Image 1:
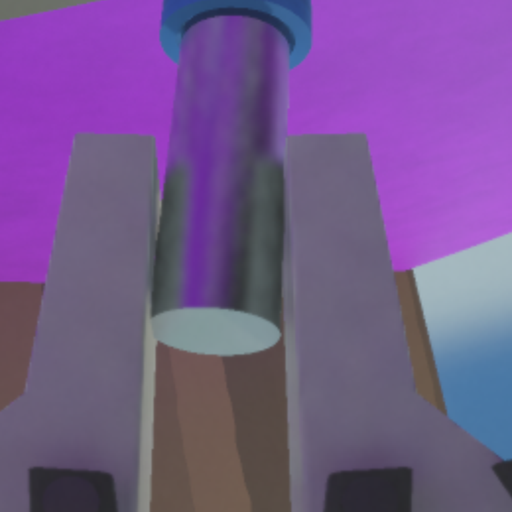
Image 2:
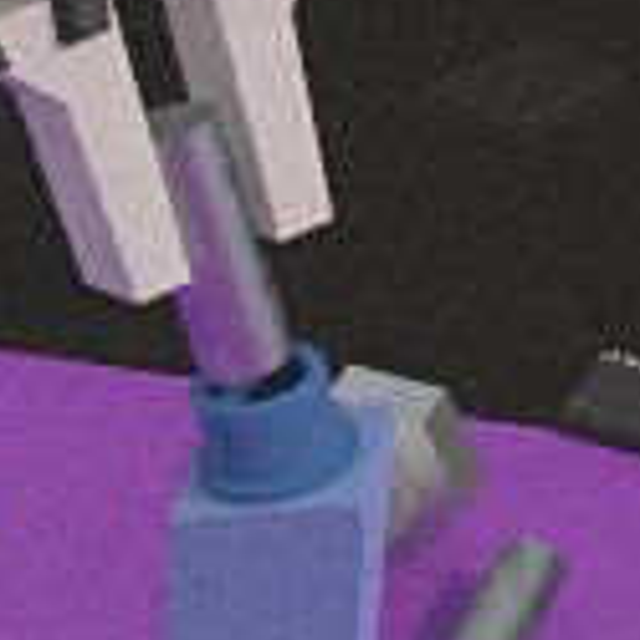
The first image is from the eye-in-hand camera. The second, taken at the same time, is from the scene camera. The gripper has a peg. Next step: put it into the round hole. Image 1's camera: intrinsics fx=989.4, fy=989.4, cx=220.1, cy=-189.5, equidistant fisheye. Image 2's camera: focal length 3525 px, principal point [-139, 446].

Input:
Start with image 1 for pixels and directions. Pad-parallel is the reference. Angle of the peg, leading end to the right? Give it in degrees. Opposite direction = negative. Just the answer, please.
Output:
+4

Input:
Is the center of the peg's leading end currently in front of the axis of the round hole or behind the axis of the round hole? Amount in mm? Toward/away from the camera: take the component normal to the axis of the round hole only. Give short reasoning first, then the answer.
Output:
Image 1: leading end at [234, 50], round hole at [235, 41]
Image 2: leading end at [247, 359], round hole at [257, 376]
Let g be the gap along the axis, d the offset away from image 1's camera, and s the offset to the right in image 1
s ≈ -0.1 mm
In image 1 it looks 1.0 mm out along the axis: 0.83 g + 0.56 d = 1.0
In image 2 it looks 2.6 mm out along the axis: 0.88 g - 0.43 d + 0.19 s = 2.6
Solving: g = 2.2 mm, d = -1.5 mm
=> 1.5 mm in front

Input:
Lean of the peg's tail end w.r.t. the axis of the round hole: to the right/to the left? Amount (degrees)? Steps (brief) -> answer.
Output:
Leading end at [234, 50]
30 mm back along its center line: [217, 276]
If it were straight, that would be at [224, 285]
The difference has a component of 6.7 px to the left
At about 9.74 px/mm, that's 6.7 / 9.74 = 0.7 mm
Its tail end leans asin(0.7 / 30) = 1° that way, so its leading end points to the right
=> 1° left

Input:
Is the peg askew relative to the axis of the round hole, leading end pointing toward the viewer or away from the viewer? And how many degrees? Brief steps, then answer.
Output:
If it were straight, the peg would be seen about 57° from end-on
It's seen about 52° from end-on
Its tail end leans 57 - 52 = 5° toward the viewer, so its leading end points away from the viewer
=> 5° away

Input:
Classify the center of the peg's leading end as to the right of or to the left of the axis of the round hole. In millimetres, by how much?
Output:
0.1 mm left
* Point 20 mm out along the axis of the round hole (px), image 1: [229, 188]
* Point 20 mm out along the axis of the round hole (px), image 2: [222, 249]
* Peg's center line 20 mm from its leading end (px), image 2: [204, 231]
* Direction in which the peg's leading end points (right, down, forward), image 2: [0.33, 0.86, 0.40]
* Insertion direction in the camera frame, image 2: [0.28, 0.84, 0.46]
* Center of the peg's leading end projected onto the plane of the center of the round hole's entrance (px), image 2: [251, 373]
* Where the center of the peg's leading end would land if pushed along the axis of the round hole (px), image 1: [235, 35]

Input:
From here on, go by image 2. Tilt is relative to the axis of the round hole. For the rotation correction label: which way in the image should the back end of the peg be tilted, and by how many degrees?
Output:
Right, 3°

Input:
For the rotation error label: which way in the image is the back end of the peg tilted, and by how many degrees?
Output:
Left, 3°
